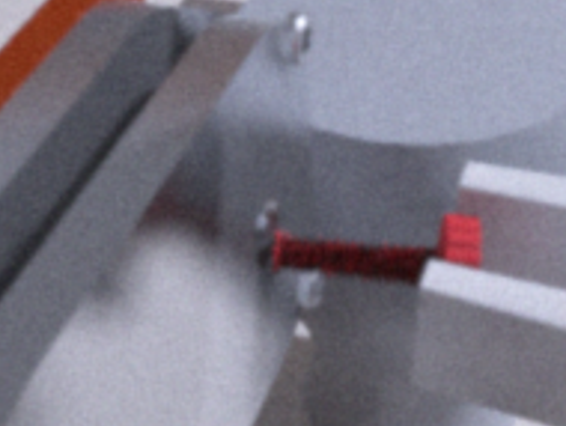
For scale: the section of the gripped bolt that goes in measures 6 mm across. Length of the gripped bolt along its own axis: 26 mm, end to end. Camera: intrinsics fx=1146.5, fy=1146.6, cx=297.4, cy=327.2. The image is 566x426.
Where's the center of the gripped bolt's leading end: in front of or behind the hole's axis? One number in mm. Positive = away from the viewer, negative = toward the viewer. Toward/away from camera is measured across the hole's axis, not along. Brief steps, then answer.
Tip at [275, 252], hole at [266, 234]
Gap along the axis ≈ 0.9 mm
Pushed straight in, it lands at [268, 251]
Its miss has a component of 5.5 px away from the viewer
Scale that way ≈ 2.36 px/mm
Offset = 5.5 / 2.36 = 2.3 mm
Final answer: 2.3

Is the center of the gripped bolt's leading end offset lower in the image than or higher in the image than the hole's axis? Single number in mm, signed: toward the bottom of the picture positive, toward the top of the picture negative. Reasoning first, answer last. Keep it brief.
Tip at [275, 252], hole at [266, 234]
Gap along the axis ≈ 0.9 mm
Pushed straight in, it lands at [268, 251]
Its miss has a component of 15.8 px toward the bottom of the picture
Scale that way ≈ 7.71 px/mm
Offset = 15.8 / 7.71 = 2.0 mm
Final answer: 2.0

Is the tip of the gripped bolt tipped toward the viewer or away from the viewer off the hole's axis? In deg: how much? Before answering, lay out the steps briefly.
If it were straight, the gripped bolt would be seen about 73° from end-on
It's seen about 88° from end-on
Its tail end leans 88 - 73 = 15° away from the viewer, so its tip points toward the viewer
Final answer: 15 deg toward

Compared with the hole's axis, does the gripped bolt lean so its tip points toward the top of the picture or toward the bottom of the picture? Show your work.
Tip at [275, 252]
10 mm back along its center line: [351, 260]
If it were straight, that would be at [348, 267]
The difference has a component of 7.7 px toward the top of the picture
At about 7.73 px/mm, that's 7.7 / 7.73 = 1.0 mm
Its tail end leans asin(1.0 / 10) = 6° that way, so its tip points toward the bottom of the picture
Final answer: down

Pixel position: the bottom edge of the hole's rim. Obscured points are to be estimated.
[261, 259]

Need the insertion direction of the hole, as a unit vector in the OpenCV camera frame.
[-0.94, -0.21, 0.27]
